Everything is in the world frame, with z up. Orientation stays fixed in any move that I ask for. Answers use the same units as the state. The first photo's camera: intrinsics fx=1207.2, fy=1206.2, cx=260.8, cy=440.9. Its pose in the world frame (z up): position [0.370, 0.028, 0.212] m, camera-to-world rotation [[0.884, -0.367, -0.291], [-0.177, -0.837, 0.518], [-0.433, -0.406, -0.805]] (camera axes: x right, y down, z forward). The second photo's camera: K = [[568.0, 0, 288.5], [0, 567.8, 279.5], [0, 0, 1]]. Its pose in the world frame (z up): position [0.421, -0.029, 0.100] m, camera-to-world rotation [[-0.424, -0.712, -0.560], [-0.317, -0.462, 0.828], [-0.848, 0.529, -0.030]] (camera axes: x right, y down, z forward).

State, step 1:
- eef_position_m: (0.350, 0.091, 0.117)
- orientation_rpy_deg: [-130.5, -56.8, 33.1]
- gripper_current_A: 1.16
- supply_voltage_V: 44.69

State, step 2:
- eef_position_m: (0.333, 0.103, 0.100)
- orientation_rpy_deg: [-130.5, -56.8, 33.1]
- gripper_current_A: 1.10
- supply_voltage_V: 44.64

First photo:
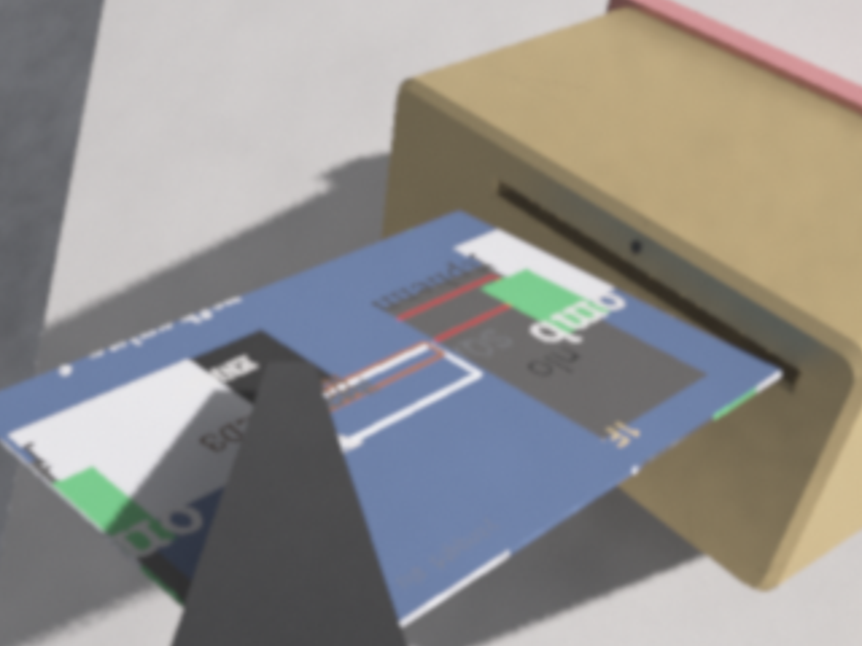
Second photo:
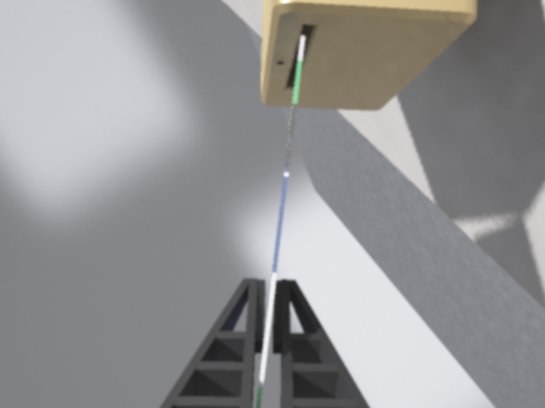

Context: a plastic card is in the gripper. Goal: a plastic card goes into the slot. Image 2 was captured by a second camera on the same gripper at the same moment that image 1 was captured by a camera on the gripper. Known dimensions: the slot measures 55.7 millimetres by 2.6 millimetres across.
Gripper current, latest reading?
1.10 A
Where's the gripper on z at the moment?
0.100
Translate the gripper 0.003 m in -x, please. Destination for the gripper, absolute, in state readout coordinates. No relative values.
(0.330, 0.103, 0.100)
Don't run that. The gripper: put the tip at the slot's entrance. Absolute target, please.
(0.337, 0.105, 0.097)
